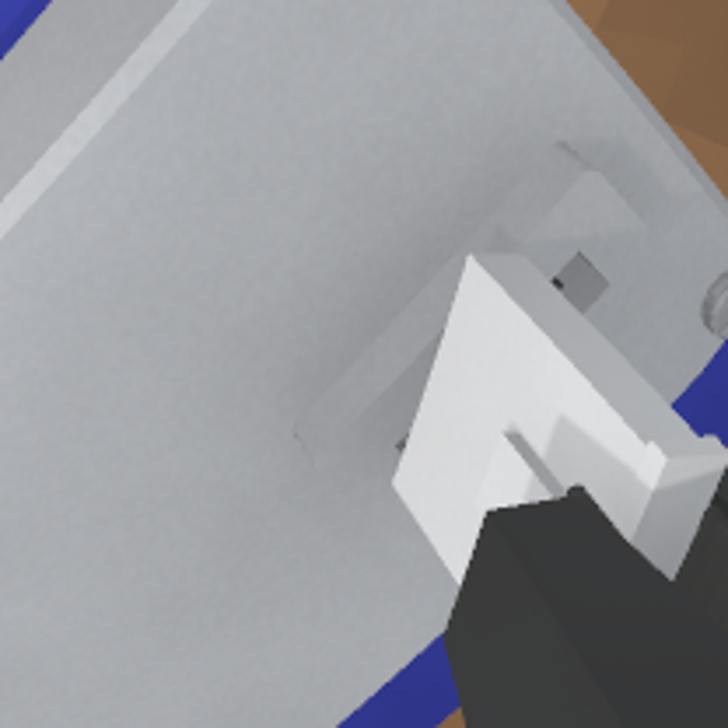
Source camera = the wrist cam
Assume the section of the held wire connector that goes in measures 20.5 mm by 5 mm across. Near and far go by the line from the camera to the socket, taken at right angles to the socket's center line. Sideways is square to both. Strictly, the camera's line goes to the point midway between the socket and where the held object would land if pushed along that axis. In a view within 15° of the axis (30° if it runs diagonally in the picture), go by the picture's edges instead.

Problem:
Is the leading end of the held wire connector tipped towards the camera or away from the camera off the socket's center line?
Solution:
Away
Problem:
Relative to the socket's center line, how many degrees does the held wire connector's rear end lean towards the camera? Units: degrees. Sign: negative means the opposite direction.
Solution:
2
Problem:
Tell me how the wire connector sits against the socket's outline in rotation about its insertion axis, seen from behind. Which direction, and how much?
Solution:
Counterclockwise, 33 degrees
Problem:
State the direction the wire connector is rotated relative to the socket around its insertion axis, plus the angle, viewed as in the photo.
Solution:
counterclockwise, 33°
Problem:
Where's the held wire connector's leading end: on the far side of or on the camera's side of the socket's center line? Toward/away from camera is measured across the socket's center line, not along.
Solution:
Camera's side
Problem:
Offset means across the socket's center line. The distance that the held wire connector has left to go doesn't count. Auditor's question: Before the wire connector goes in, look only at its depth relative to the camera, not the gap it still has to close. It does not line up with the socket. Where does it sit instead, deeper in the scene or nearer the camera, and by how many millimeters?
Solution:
Nearer the camera, 3.8 mm
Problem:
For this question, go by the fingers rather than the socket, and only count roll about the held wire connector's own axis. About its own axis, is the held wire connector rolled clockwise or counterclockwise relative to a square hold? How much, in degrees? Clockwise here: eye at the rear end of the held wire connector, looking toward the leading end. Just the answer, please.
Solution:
Clockwise, 5°
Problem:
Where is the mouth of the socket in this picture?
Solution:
[504, 366]
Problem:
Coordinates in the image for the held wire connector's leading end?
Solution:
[455, 371]
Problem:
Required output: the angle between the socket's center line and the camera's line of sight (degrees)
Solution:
47°
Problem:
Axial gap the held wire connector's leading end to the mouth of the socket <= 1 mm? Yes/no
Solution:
Yes
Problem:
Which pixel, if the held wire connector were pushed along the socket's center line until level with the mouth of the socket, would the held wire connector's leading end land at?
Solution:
[453, 368]
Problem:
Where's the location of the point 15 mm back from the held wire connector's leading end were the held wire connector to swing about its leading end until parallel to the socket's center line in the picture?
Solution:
[549, 486]
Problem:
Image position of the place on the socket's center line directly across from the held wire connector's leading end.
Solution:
[506, 368]
